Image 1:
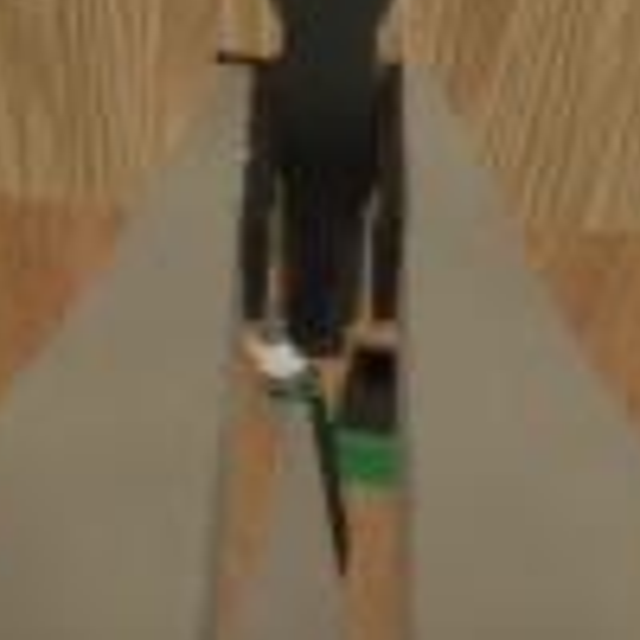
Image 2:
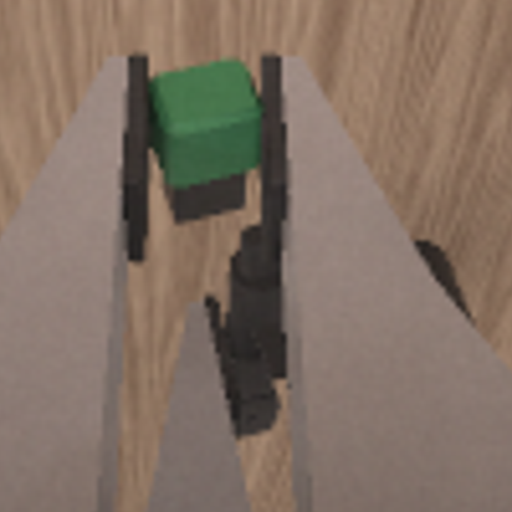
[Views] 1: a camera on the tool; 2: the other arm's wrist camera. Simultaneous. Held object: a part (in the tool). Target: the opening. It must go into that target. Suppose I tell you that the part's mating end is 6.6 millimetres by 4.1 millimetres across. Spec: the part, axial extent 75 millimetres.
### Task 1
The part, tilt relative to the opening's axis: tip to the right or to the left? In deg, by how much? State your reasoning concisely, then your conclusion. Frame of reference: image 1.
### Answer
Tip at [318, 346]
50 mm back along its center line: [328, 63]
If it were straight, that would be at [328, 63]
The difference has a component of 0.0 px to the left
At about 10.59 px/mm, that's 0.0 / 10.59 = 0.0 mm
Its back end leans asin(0.0 / 50) = 0° that way
Final answer: 0°
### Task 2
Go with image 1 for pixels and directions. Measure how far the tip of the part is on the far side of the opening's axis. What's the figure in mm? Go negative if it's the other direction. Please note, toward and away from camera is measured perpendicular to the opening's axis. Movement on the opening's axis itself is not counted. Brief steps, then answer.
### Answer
Image 1: tip at [318, 346], opening at [388, 369]
Image 2: tip at [264, 232], opening at [202, 197]
Let g be the gap along the axis, d the offset away from image 1's camera, and s the offset to the right in image 1
s ≈ -8.7 mm
In image 1 it looks 2.0 mm out along the axis: 0.53 g + 0.85 d + 0.04 s = 2.0
In image 2 it looks 5.1 mm out along the axis: 0.56 g - 0.8 d + 0.2 s = 5.1
Solving: g = 8.5 mm, d = -2.6 mm
Final answer: -2.6
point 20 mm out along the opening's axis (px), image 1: [398, 279]
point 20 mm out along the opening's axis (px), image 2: [200, 268]
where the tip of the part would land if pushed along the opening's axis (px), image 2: [268, 200]
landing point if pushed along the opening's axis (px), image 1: [316, 381]
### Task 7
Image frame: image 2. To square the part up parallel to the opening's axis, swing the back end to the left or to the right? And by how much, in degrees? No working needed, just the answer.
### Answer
0°
